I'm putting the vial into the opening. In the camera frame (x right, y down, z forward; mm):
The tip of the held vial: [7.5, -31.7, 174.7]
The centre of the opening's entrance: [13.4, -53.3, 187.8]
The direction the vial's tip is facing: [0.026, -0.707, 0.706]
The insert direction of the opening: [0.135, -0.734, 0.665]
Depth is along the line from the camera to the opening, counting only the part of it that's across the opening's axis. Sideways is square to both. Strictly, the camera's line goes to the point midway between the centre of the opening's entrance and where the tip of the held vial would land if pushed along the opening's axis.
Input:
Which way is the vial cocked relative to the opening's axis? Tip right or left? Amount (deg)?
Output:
left, 6 deg
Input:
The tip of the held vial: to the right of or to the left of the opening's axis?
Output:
left
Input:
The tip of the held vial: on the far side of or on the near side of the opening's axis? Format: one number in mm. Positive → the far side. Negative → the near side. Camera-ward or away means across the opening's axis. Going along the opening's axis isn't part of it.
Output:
5
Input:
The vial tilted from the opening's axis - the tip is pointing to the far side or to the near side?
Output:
far side
